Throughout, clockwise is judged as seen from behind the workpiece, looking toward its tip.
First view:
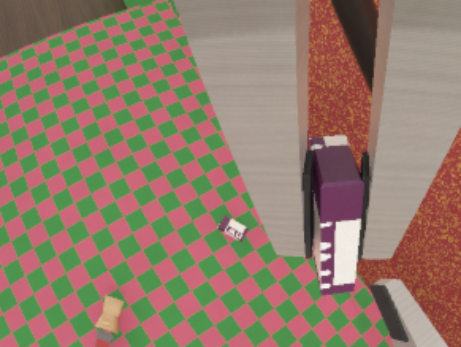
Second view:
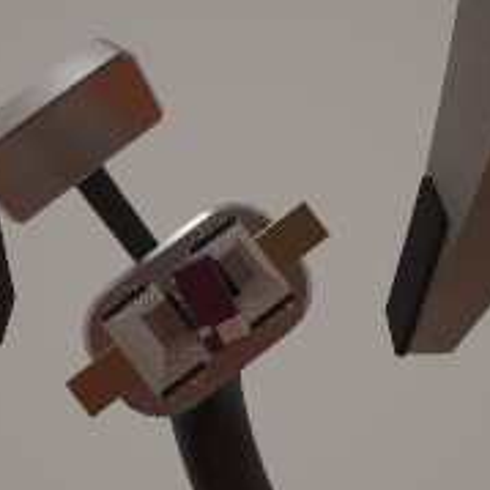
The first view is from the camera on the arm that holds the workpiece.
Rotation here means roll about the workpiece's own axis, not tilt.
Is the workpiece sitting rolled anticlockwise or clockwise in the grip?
anticlockwise
